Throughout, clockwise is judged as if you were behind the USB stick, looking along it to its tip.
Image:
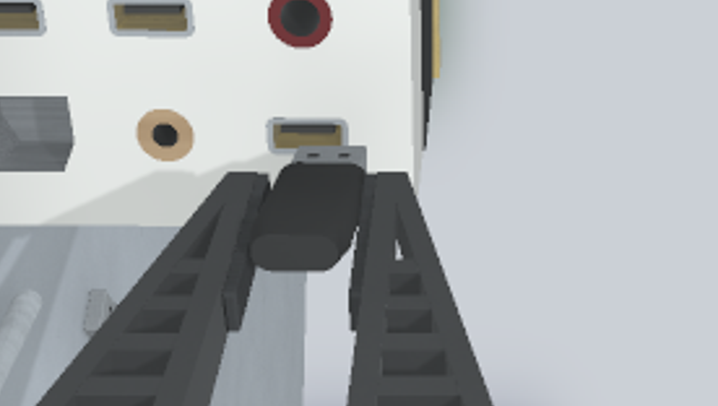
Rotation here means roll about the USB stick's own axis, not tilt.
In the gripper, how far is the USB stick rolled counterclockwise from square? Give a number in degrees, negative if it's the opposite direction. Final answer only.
0
